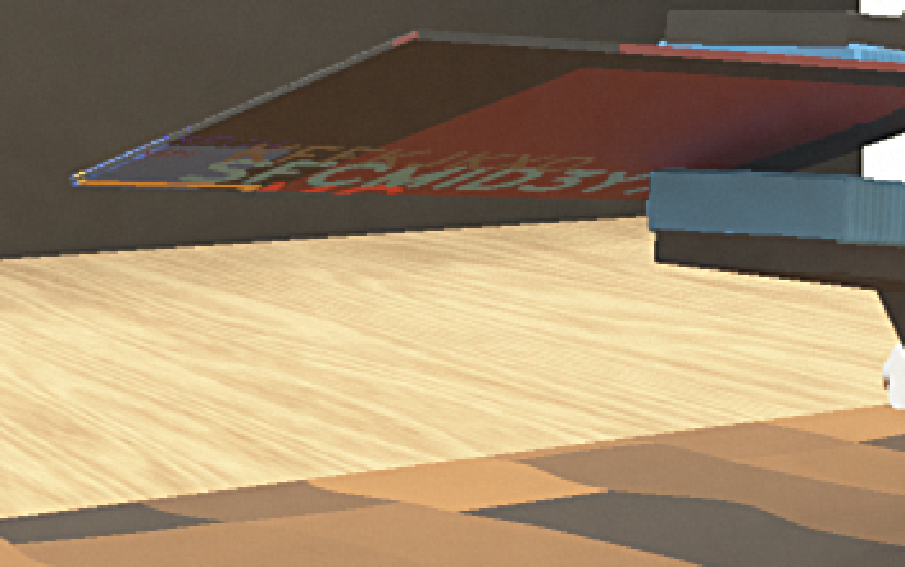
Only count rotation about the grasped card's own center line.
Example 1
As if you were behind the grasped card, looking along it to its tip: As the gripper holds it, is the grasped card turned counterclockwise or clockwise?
Clockwise
